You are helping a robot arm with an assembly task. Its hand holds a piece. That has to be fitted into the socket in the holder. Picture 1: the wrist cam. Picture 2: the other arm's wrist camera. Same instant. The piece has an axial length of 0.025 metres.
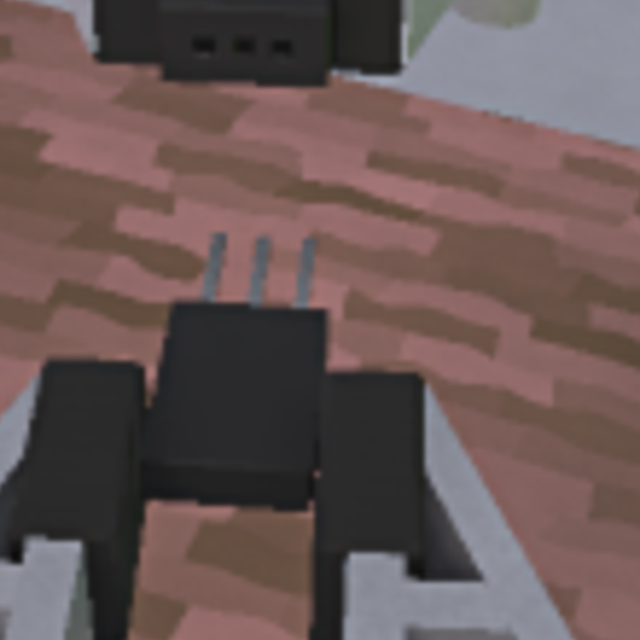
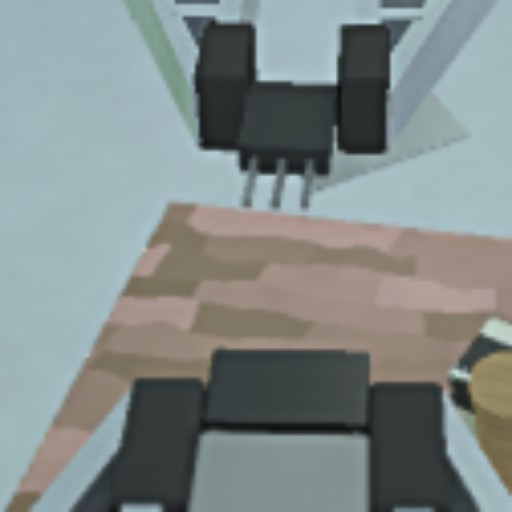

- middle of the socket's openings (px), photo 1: (243, 48)
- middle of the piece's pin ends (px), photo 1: (264, 241)
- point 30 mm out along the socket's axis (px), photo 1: (217, 268)
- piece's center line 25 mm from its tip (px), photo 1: (225, 487)
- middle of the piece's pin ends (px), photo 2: (275, 205)
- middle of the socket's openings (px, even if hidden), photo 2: (292, 377)
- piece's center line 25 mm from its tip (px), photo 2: (295, 95)
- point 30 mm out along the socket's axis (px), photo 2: (305, 202)
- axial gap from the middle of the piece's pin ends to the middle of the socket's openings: 27.8 mm
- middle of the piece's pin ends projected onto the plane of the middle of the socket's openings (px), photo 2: (257, 369)
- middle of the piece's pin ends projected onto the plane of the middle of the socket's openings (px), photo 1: (282, 40)

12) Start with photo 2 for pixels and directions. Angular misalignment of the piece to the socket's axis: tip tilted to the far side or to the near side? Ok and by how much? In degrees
0 degrees

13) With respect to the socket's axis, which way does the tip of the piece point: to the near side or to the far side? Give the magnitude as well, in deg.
0 degrees

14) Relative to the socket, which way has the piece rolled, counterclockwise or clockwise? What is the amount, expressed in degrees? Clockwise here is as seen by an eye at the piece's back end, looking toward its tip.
0 degrees

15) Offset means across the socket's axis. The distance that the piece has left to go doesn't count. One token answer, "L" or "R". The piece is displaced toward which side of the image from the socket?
L

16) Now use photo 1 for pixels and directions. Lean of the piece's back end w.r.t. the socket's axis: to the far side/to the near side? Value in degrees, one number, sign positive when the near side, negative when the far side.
-1
